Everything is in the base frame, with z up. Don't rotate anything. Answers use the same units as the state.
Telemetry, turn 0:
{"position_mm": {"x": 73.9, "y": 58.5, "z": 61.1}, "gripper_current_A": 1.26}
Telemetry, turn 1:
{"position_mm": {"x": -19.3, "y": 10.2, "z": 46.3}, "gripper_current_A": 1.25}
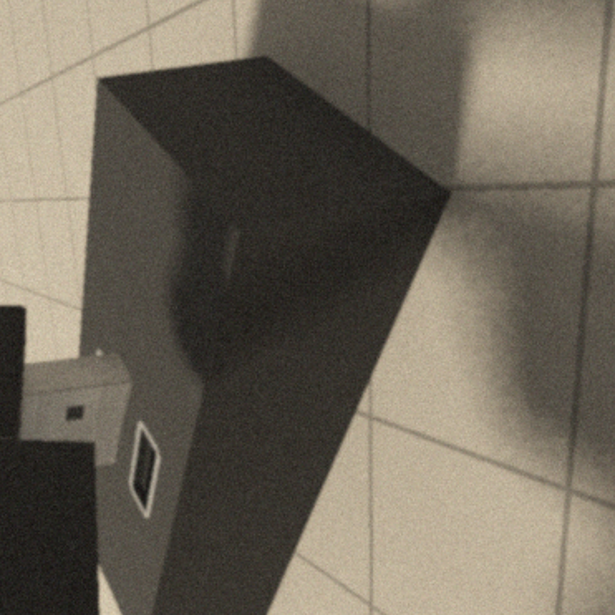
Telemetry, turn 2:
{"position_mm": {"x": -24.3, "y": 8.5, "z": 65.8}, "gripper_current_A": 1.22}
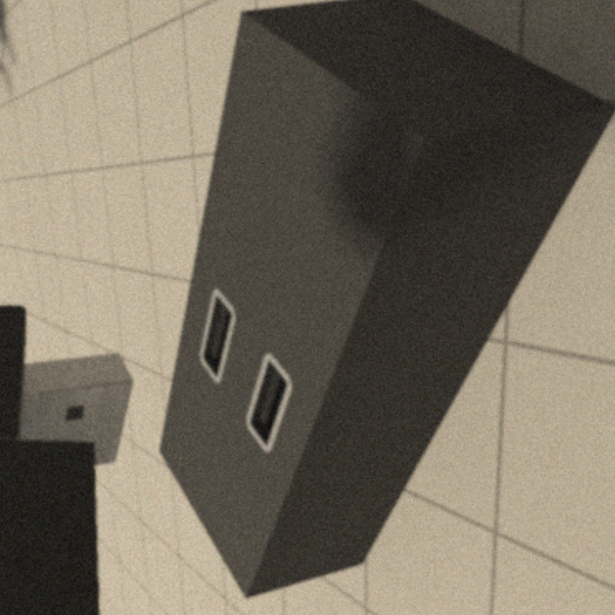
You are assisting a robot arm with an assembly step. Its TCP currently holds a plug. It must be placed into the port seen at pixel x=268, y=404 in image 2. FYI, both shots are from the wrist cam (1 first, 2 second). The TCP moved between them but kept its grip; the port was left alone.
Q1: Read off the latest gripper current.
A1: 1.22 A

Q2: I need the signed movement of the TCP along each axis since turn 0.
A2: {"x": -98.2, "y": -50.0, "z": 4.7}

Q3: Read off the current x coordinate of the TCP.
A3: -24.3
